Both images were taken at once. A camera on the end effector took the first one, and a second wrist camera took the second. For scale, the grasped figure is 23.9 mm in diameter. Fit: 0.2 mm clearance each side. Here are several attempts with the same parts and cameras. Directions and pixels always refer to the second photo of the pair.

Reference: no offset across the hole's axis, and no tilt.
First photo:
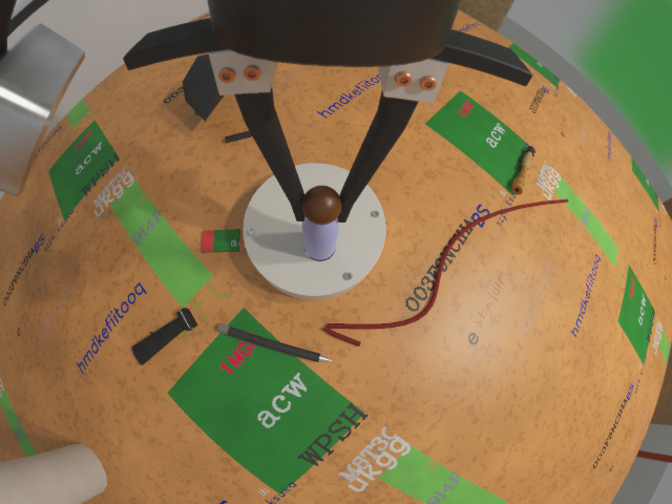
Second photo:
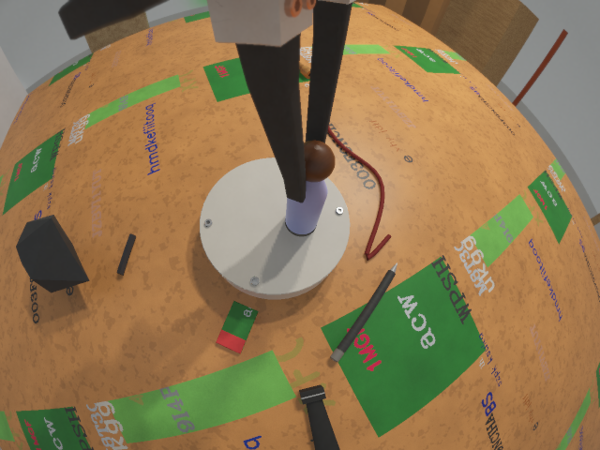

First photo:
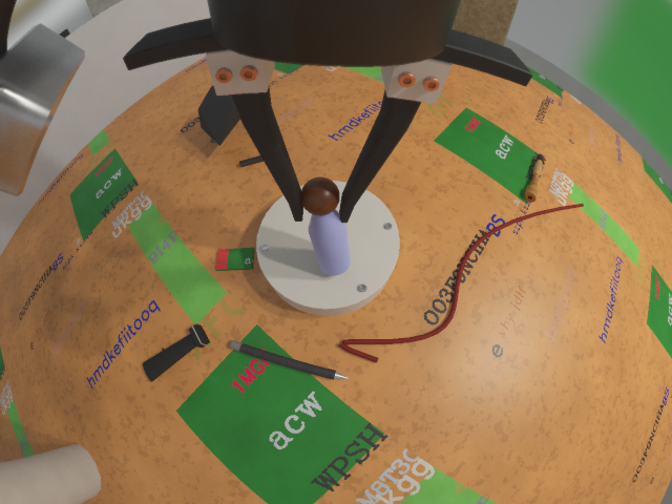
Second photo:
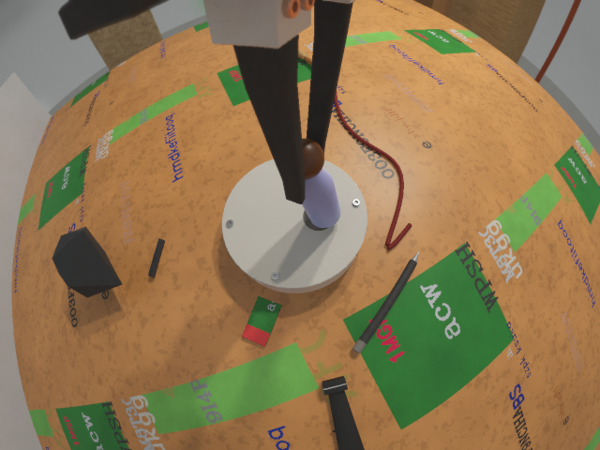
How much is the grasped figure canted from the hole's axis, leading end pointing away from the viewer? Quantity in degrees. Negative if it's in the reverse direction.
2
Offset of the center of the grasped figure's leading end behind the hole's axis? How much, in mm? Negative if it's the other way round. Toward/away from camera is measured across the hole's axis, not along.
-0.5
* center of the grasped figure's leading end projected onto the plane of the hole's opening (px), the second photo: [324, 216]

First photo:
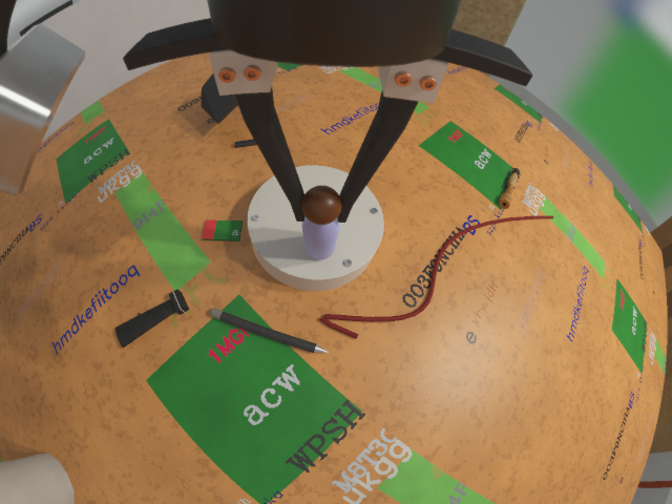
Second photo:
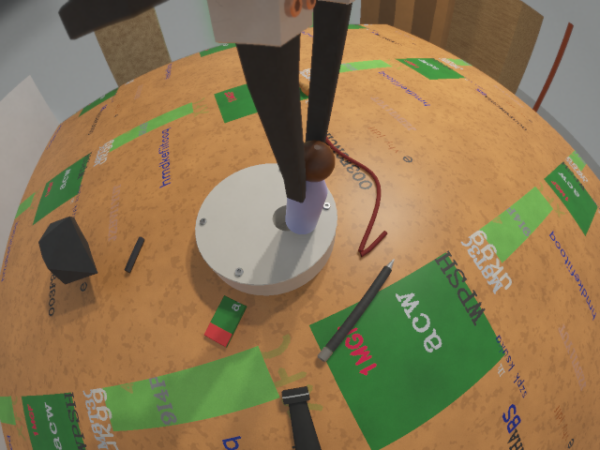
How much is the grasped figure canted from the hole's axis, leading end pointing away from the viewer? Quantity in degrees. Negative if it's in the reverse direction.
8
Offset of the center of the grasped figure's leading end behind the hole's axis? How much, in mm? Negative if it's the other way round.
-7.2
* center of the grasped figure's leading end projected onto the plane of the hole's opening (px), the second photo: [301, 223]

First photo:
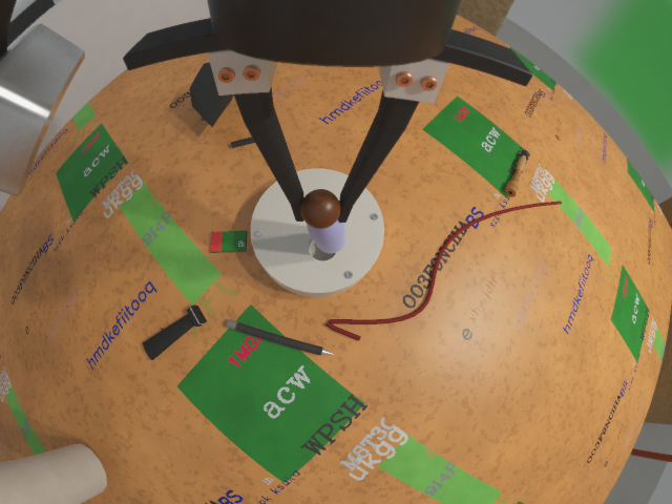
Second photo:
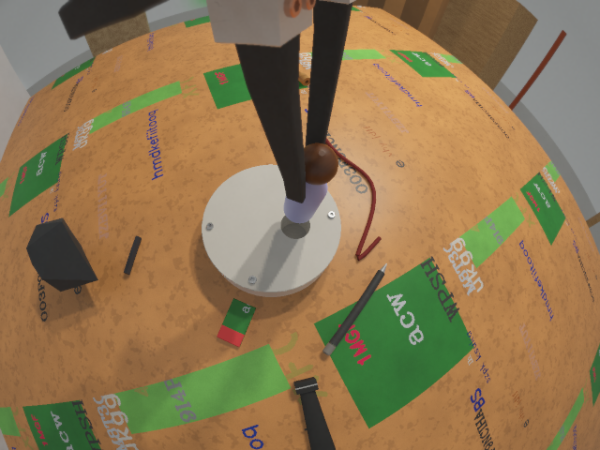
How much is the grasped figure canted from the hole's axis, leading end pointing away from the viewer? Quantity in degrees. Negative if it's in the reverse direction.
9
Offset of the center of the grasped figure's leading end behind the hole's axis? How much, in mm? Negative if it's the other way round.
5.7
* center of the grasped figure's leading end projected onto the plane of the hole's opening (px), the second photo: [297, 219]

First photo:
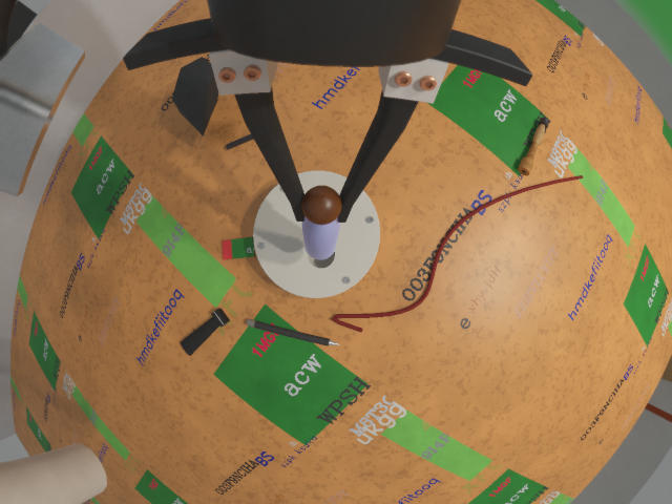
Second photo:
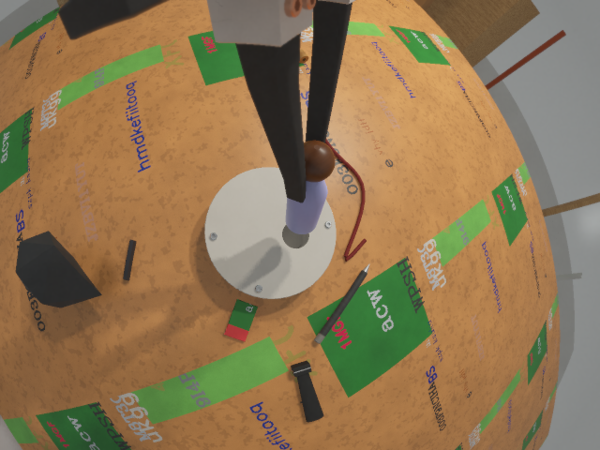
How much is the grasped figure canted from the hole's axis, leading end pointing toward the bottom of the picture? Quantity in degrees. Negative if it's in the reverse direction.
14
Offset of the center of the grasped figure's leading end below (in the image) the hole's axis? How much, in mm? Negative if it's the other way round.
-6.1
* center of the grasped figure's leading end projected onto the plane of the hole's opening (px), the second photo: [291, 227]

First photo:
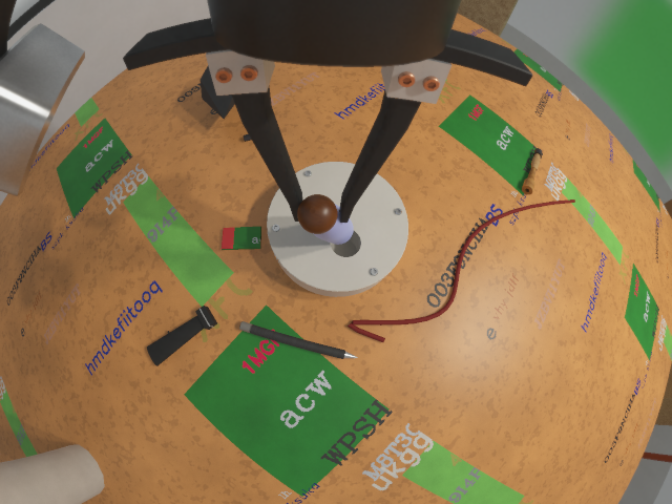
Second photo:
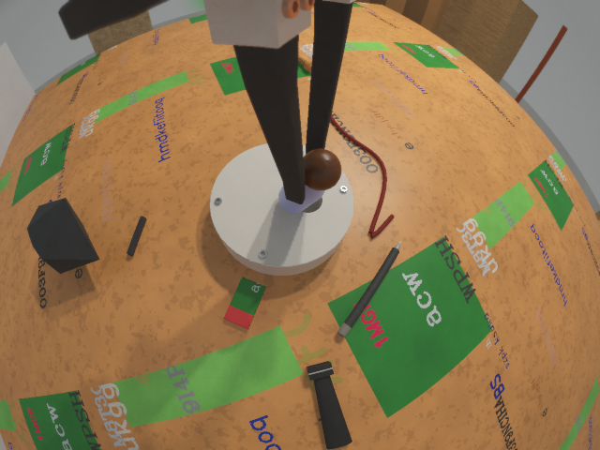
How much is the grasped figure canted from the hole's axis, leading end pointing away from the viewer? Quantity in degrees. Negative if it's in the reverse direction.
18
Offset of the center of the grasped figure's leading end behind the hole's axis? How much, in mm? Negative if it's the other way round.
-3.3
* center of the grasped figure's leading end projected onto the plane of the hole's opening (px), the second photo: [293, 201]
